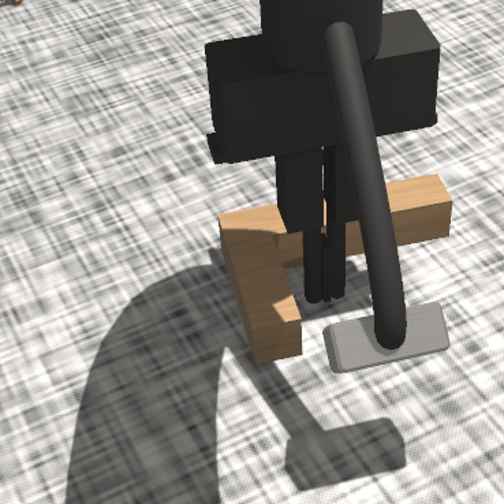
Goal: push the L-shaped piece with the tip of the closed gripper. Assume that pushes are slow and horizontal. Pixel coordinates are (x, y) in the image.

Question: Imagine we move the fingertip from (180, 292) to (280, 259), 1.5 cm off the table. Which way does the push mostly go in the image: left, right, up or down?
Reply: right

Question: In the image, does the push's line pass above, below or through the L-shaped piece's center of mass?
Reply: Through it

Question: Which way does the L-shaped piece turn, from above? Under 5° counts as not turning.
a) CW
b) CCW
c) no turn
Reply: c
